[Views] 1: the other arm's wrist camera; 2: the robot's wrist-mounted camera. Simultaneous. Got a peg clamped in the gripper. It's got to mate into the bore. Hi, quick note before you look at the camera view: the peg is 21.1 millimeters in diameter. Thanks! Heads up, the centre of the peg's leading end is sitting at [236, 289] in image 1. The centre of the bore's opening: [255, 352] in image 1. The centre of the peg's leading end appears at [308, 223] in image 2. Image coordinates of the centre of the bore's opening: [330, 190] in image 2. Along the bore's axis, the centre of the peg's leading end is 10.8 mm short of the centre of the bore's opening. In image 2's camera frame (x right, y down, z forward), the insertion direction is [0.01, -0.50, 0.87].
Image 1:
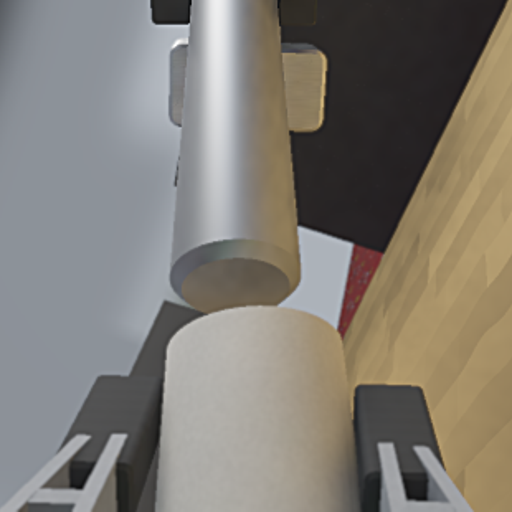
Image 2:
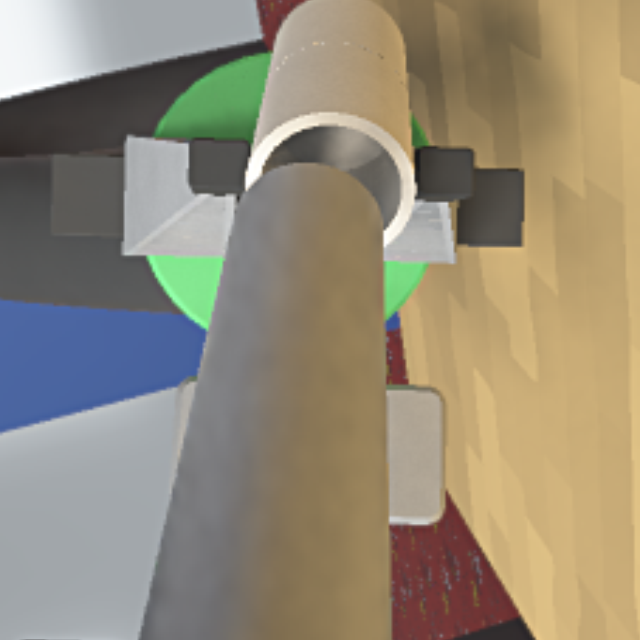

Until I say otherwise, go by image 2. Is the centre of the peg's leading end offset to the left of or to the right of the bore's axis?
left
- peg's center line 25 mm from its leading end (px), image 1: [235, 172]
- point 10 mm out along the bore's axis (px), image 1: [253, 292]
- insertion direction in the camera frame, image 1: [0.08, 0.69, -0.72]
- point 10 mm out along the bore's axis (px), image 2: [328, 222]
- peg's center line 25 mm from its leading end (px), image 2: [298, 322]
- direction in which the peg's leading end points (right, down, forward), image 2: [0.01, -0.50, 0.87]
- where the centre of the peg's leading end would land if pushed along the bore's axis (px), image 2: [312, 188]
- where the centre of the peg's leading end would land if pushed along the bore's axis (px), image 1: [236, 353]
